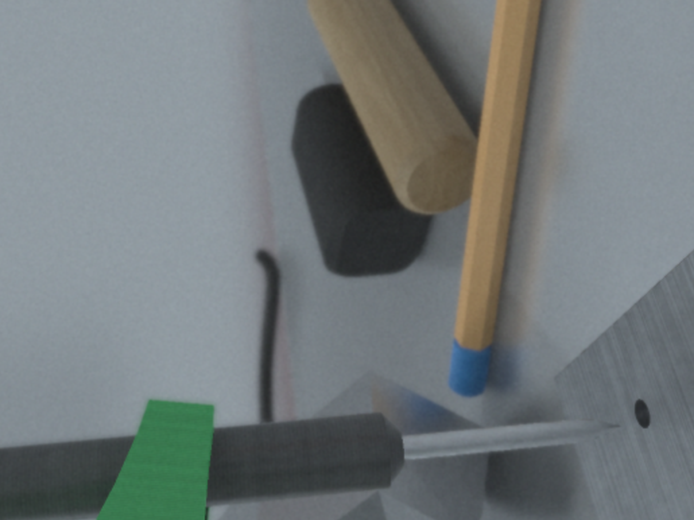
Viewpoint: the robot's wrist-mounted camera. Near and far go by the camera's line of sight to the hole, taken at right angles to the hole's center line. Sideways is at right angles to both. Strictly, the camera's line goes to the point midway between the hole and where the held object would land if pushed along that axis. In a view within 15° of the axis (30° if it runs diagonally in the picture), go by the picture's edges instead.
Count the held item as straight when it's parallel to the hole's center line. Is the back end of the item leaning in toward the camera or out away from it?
away
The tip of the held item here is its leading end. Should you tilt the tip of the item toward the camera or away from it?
away
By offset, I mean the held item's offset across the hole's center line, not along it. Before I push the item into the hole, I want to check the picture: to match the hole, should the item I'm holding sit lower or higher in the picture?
higher
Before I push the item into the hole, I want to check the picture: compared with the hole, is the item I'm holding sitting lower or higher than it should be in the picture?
lower
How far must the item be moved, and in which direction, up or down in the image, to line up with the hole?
1 mm up
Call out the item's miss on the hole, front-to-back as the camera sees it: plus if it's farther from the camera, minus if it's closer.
+3 mm
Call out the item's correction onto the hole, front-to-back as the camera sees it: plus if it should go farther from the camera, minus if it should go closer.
-3 mm
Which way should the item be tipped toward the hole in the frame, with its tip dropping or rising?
rising
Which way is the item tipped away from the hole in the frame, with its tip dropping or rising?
dropping
